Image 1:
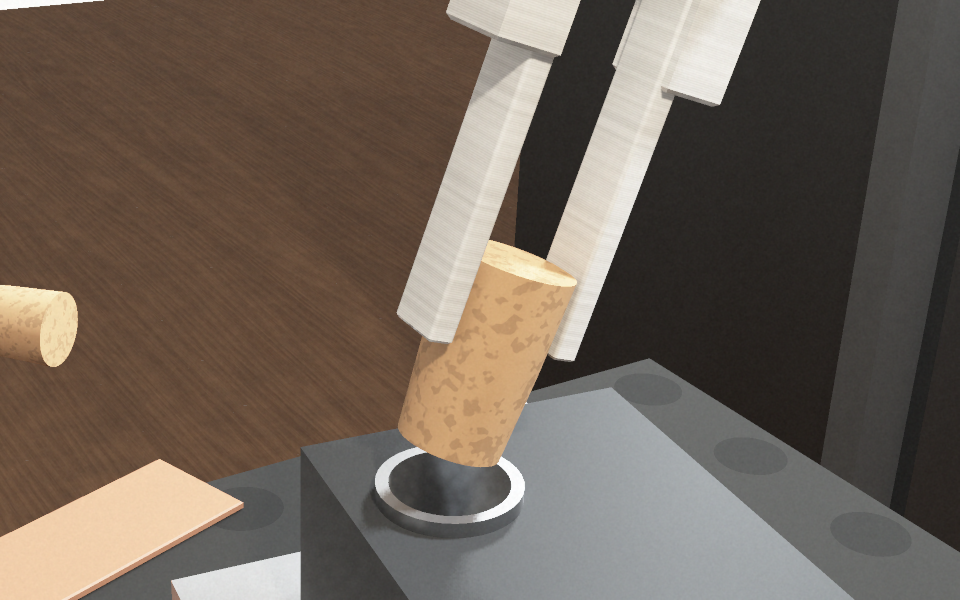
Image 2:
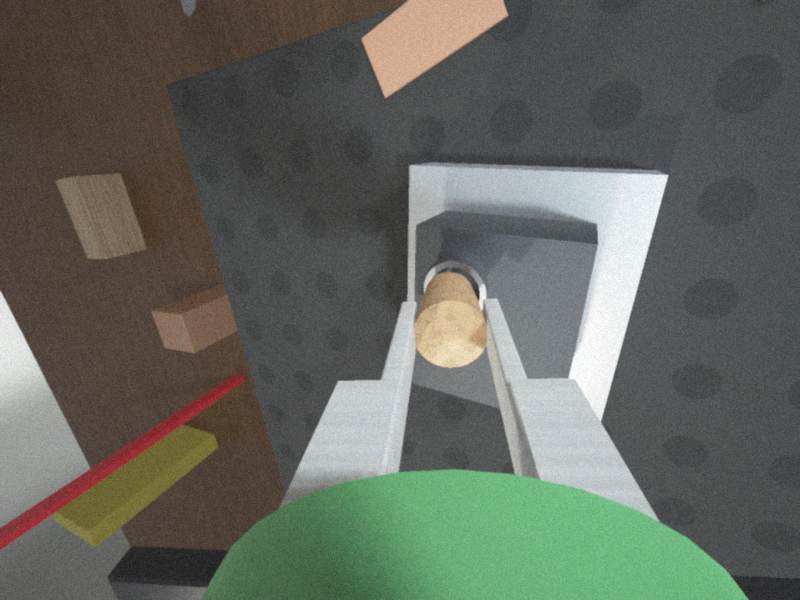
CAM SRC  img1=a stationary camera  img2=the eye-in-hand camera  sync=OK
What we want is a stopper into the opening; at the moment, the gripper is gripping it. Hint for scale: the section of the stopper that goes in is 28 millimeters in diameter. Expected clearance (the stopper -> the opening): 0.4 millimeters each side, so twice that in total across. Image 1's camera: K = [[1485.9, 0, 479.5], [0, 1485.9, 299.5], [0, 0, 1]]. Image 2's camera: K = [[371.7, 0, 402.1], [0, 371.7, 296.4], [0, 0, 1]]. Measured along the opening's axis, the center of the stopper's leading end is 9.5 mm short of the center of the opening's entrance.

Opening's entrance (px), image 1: [449, 482]
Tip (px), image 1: [448, 442]
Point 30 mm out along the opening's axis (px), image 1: [455, 367]
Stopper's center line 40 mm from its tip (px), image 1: [506, 283]
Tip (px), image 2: [448, 295]
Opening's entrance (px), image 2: [453, 292]
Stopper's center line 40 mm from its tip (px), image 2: [450, 329]
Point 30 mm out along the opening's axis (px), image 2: [433, 314]
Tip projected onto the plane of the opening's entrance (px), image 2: [454, 289]
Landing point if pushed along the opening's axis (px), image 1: [447, 477]
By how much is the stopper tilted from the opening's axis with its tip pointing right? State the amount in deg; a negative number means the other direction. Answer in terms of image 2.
-19
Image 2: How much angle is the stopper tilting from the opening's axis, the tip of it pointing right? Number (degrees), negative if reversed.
-19
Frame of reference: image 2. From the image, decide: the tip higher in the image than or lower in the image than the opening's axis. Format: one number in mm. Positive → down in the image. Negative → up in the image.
-2.2
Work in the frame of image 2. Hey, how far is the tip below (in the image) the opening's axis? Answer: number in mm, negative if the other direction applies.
-2.2
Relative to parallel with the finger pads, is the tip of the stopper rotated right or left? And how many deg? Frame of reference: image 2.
0 deg
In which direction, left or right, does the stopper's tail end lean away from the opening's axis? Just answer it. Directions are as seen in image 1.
Right
